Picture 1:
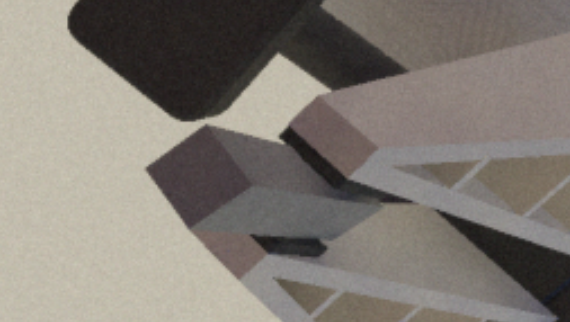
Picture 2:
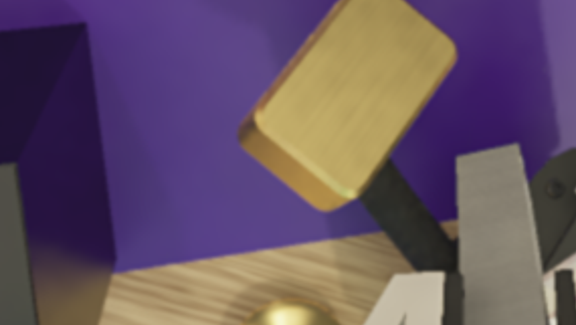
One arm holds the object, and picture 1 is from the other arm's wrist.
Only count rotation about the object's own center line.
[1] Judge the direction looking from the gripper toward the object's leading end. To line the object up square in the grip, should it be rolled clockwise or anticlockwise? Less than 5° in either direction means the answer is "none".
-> clockwise
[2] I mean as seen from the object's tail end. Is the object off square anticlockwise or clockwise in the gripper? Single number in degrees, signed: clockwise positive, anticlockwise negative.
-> -9
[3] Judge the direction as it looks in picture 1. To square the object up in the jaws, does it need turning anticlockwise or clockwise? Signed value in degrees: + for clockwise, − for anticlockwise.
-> -9
